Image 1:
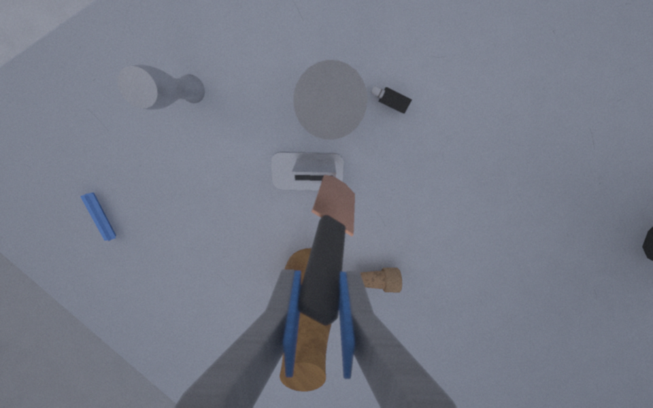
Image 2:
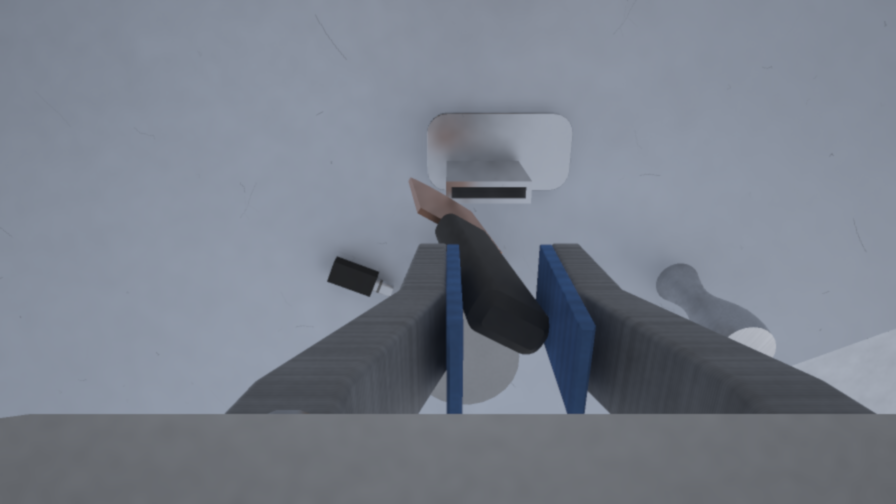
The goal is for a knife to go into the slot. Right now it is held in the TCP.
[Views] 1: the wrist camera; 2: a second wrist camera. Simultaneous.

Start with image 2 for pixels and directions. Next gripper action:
Tilt the knife's tail end 7° left and 4° down in the image, pivoting on its leading end. Turn it 31° counterclockwise, as seen from its tail end. Shift the knife 19.8 mm right. Then push it straight in.
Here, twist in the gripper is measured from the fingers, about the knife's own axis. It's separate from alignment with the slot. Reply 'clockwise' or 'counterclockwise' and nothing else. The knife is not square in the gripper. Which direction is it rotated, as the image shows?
clockwise
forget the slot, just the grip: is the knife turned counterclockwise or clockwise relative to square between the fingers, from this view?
clockwise
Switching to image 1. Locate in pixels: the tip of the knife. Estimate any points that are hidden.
[340, 180]
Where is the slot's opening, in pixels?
[313, 177]
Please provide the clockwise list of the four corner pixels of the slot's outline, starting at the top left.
[294, 174], [333, 175], [333, 181], [294, 180]
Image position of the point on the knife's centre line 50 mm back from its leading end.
[334, 215]
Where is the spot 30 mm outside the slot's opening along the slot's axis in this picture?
[312, 192]
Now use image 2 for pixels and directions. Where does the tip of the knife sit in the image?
[438, 192]
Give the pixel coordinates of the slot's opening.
[488, 192]
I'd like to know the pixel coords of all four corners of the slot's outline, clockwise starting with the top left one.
[451, 186], [526, 186], [525, 198], [451, 198]
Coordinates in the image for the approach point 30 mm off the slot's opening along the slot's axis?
[495, 215]
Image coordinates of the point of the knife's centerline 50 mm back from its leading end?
[456, 225]
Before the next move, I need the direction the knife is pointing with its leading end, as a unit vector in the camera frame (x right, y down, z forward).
[-0.12, -0.30, 0.94]
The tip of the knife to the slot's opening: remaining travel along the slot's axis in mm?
3.0 mm
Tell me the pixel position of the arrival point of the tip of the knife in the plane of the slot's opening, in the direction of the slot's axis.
[438, 190]
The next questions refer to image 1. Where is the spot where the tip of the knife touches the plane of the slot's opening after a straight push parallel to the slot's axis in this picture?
[339, 179]
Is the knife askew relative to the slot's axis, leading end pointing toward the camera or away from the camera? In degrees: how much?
Toward, 4°
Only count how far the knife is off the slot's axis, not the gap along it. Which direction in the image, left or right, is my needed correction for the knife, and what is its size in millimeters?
Left, 19.7 mm
